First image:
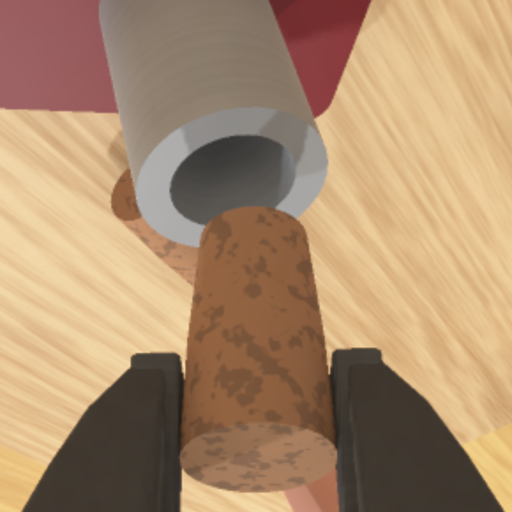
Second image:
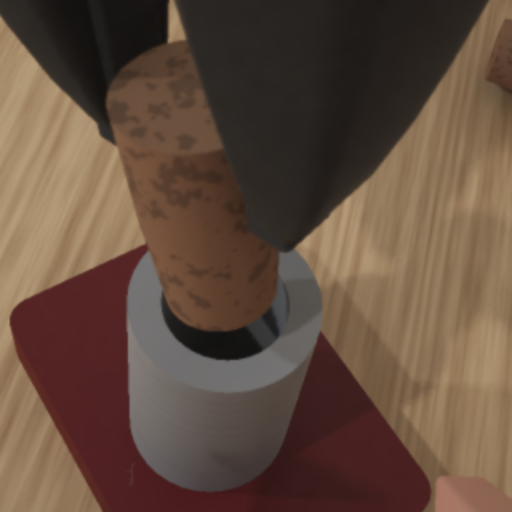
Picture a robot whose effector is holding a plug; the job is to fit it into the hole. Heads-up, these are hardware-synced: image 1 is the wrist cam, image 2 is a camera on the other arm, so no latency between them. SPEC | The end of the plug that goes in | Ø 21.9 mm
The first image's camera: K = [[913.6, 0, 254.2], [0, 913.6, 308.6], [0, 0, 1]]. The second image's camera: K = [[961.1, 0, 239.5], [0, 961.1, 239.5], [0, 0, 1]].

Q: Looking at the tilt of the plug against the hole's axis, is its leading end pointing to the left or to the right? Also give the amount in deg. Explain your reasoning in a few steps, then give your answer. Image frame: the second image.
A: Leading end at (221, 285)
30 mm back along its center line: (202, 153)
If it were straight, that would be at (236, 175)
The difference has a component of 37.0 px to the left
At about 7.18 px/mm, that's 37.0 / 7.18 = 5.2 mm
Its tail end leans asin(5.2 / 30) = 10° that way, so its leading end points to the right
So: 10° right
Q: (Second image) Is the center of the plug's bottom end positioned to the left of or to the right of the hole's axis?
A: left
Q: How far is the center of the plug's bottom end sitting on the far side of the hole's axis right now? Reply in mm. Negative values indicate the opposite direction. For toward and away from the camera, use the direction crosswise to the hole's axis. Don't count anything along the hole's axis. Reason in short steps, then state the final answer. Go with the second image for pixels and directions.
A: The second image: leading end at (221, 285), hole at (225, 301)
The first image: leading end at (253, 242), hole at (233, 183)
Let g be the gap along the axis, d the offset away from the second image's camera, and s the offset to the right in the second image
s ≈ -1.1 mm
In the second image it looks 2.6 mm out along the axis: 0.5 g + 0.87 d + 0.01 s = 2.6
In the first image it looks 10.6 mm out along the axis: 0.74 g - 0.6 d - 0.3 s = 10.6
Solving: g = 11.1 mm, d = -3.4 mm
So: -3.4
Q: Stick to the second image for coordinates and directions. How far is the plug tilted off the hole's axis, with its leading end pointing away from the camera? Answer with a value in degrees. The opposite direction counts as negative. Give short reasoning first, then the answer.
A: If it were straight, the plug would be seen about 31° from end-on
It's seen about 38° from end-on
Its tail end leans 38 - 31 = 7° further from the camera, so its leading end points nearer to the camera
So: -7
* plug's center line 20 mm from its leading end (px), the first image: (256, 339)
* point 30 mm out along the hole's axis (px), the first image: (273, 319)
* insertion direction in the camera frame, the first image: [-0.22, -0.79, 0.57]
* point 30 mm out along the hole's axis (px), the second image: (240, 203)
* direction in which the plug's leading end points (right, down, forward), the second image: [0.07, 0.65, 0.75]
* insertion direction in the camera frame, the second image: [-0.09, 0.54, 0.83]
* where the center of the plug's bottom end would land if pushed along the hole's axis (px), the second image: (216, 317)
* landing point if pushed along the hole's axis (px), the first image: (240, 195)
